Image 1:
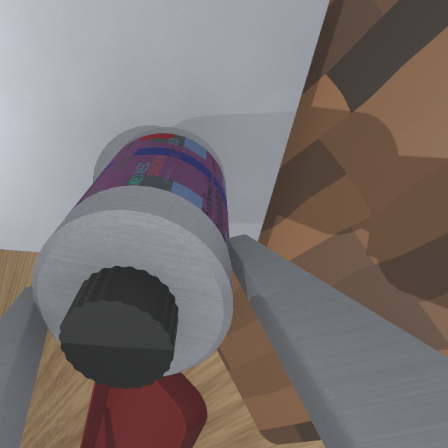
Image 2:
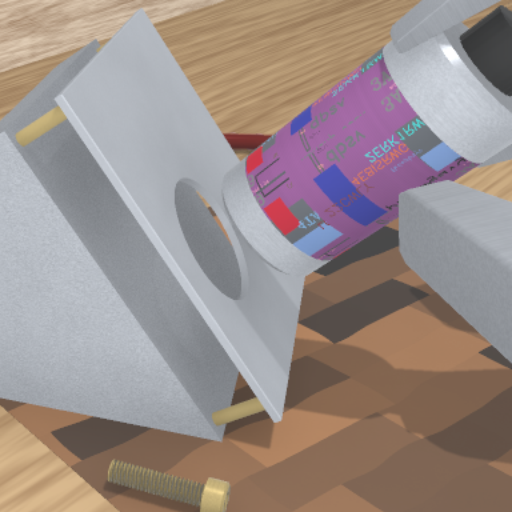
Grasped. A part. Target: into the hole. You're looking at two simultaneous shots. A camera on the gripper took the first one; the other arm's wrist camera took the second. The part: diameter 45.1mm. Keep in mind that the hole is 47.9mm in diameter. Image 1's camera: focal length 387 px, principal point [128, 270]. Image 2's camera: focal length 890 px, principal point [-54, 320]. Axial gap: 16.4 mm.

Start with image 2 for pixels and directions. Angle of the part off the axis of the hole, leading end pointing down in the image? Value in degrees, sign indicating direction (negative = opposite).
+10

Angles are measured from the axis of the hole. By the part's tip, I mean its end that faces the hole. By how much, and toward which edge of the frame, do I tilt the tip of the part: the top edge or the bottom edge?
10° toward the top edge

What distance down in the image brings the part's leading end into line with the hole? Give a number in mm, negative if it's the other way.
-3.7

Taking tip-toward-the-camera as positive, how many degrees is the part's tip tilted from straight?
-7 degrees

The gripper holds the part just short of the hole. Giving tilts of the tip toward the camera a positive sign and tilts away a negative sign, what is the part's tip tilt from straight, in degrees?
-7°

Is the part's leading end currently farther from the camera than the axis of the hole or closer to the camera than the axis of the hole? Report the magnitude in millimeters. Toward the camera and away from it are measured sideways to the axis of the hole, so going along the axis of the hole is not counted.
6.0 mm farther

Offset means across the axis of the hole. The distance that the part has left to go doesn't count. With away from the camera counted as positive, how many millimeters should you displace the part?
-6.0 mm
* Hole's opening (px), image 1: [148, 183]
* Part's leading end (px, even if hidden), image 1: [166, 186]
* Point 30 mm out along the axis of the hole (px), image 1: [153, 207]
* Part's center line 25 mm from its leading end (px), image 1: [158, 210]
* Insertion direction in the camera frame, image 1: [-0.02, -0.49, 0.87]
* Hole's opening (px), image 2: [212, 238]
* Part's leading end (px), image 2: [264, 224]
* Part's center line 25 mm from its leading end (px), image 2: [324, 182]
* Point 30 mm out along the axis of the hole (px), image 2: [292, 199]
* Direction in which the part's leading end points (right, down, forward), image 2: [-0.55, 0.49, 0.68]
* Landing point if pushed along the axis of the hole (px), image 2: [222, 244]
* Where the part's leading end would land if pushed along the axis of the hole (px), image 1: [162, 174]
